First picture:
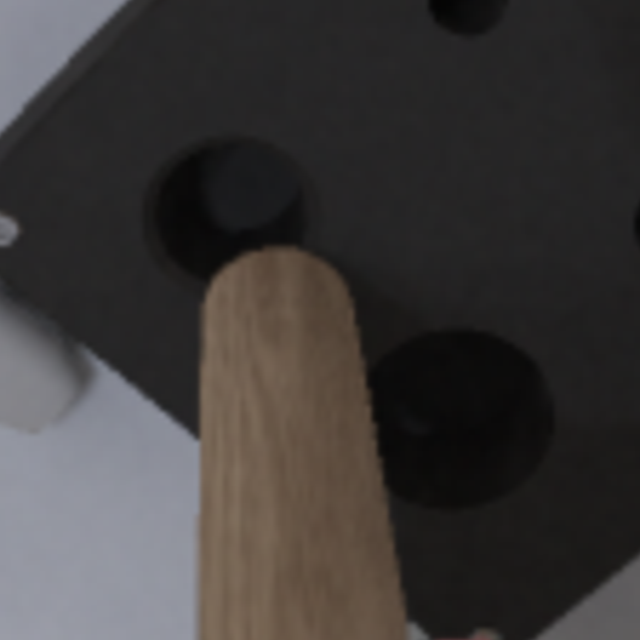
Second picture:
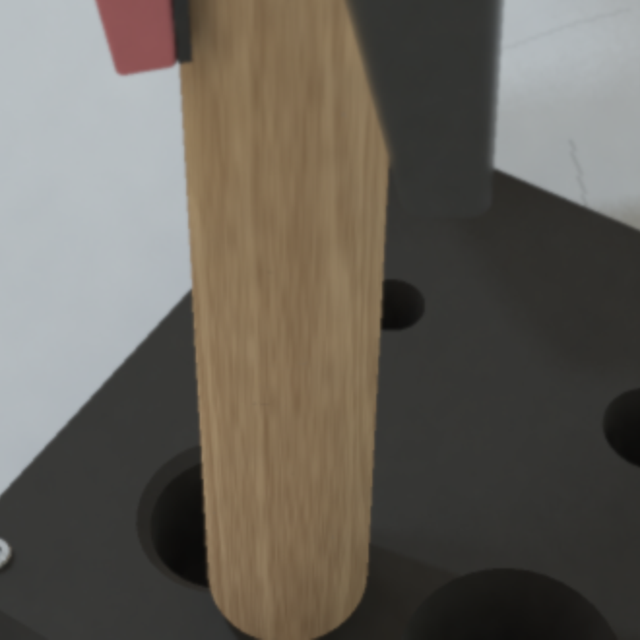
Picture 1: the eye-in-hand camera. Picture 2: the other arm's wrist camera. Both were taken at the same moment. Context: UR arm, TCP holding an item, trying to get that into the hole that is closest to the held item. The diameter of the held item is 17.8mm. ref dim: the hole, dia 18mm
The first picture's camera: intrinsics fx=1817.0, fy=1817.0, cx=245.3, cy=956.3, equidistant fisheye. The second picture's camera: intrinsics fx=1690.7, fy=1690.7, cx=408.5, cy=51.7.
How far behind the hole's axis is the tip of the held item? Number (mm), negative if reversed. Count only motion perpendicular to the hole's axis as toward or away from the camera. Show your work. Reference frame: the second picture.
The second picture: tip at (288, 570), hole at (226, 513)
The first picture: tip at (277, 317), hole at (231, 219)
Let g be the gap along the axis, d the offset away from the second picture's camera, and s the offset to the right in the second picture
s ≈ 6.8 mm
In the second picture it looks -6.8 mm out along the axis: 0.56 g + 0.83 d - 0.02 s = -6.8
In the first picture it looks 11.7 mm out along the axis: 0.32 g - 0.94 d + 0.11 s = 11.7
Solving: g = 3.6 mm, d = -10.4 mm
=> -10.4
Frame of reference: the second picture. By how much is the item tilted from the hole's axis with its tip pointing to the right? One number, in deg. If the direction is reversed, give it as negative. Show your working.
Tip at (288, 570)
50 mm back along its center line: (287, 270)
If it were straight, that would be at (281, 269)
The difference has a component of 5.9 px to the right
At about 10.79 px/mm, that's 5.9 / 10.79 = 0.5 mm
Its tail end leans asin(0.5 / 50) = 1° that way, so its tip points to the left
=> -1
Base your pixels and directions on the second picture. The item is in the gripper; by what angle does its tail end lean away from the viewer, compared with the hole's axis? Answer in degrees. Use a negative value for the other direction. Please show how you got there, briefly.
If it were straight, the item would be seen about 32° from end-on
It's seen about 32° from end-on
Its tail end leans 32 - 32 = 0°
=> 0
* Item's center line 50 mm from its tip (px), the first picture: (293, 514)
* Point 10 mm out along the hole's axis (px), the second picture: (223, 462)
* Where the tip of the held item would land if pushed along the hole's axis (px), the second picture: (288, 587)
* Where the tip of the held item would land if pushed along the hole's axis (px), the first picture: (277, 307)
